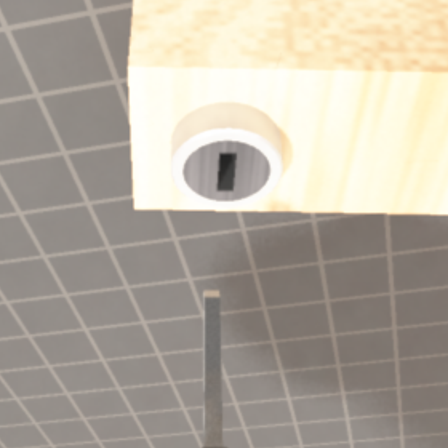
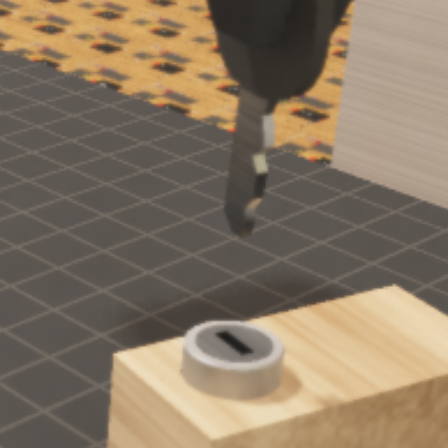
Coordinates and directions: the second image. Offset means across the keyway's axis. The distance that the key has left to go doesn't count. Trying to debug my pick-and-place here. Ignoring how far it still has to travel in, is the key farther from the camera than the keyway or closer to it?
Closer
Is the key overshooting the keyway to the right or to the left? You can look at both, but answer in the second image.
left
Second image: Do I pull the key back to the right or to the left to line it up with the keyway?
right
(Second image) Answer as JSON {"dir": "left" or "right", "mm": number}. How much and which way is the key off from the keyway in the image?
{"dir": "left", "mm": 1}
